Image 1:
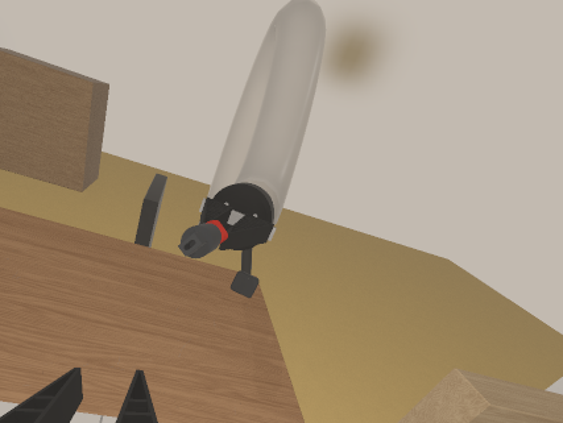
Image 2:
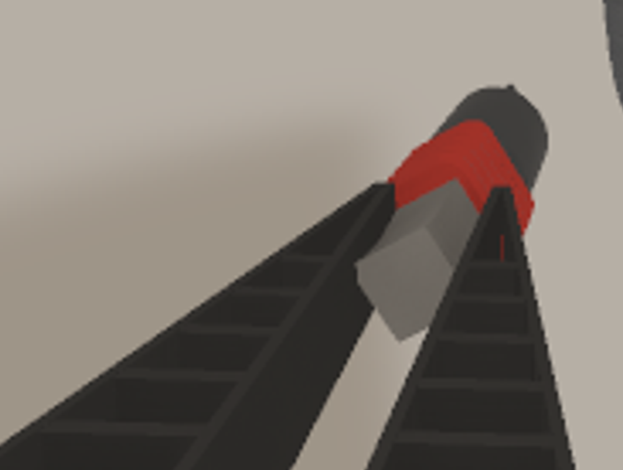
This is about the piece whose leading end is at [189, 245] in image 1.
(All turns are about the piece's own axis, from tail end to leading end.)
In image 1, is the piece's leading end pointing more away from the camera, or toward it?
toward
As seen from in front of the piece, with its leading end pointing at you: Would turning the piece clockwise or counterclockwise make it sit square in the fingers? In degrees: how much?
31° counterclockwise
